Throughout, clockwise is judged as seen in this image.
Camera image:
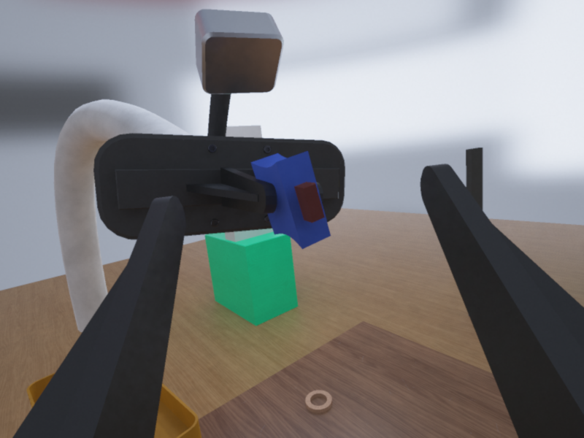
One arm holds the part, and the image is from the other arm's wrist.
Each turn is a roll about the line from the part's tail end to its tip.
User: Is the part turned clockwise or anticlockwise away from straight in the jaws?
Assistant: Anticlockwise
